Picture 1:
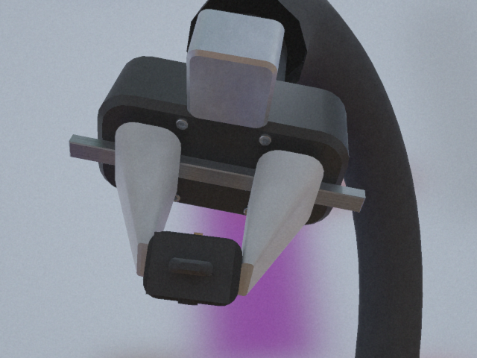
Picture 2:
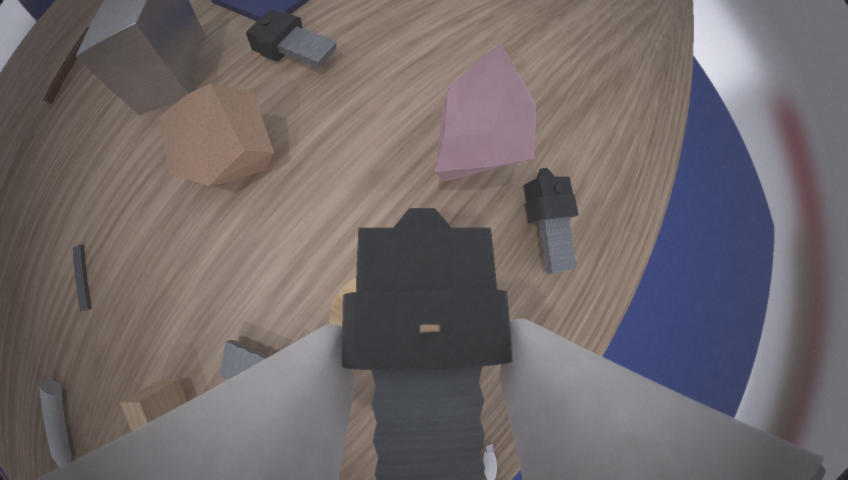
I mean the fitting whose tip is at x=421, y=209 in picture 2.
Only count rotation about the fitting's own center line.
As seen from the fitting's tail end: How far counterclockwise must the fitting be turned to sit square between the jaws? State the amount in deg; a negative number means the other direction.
+4
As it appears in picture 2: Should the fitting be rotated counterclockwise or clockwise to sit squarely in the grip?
counterclockwise
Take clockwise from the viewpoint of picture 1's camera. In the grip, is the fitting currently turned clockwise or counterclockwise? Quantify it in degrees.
4° counterclockwise
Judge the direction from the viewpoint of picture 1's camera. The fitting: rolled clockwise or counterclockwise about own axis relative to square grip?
counterclockwise
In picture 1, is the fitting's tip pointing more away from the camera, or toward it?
toward
